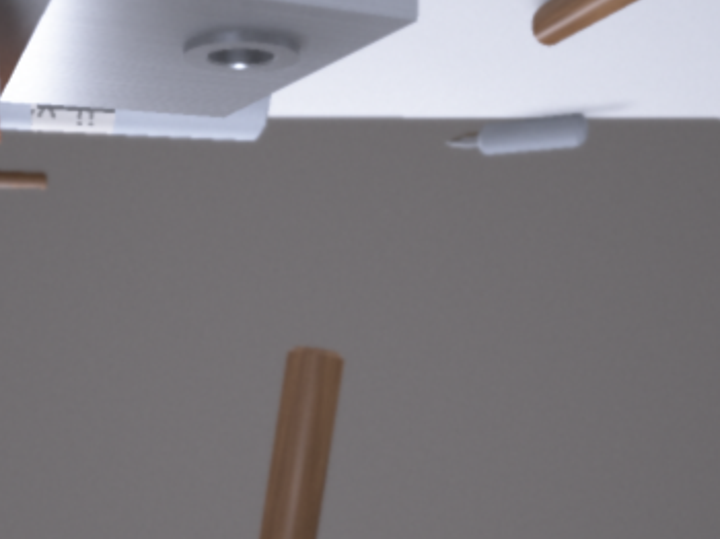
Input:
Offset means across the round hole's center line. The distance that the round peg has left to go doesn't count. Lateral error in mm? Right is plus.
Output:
10.5 mm
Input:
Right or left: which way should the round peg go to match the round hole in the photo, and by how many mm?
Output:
Left, 10.5 mm
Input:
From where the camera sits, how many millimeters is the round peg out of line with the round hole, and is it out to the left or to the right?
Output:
10.5 mm, to the right
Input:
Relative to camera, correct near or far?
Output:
Far
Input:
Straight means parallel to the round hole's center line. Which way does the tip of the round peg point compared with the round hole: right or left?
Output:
Right
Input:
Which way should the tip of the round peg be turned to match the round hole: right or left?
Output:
Left
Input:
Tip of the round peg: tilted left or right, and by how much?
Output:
Right by 9°
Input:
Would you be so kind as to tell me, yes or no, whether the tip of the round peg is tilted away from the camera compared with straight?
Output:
Yes
